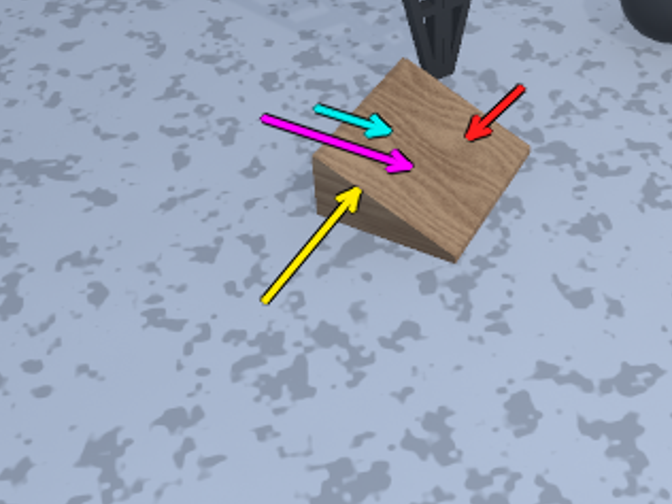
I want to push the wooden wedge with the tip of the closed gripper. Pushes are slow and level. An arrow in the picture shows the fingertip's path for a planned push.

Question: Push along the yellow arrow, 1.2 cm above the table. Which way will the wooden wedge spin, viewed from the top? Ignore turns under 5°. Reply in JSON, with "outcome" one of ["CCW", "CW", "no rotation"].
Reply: {"outcome": "no rotation"}
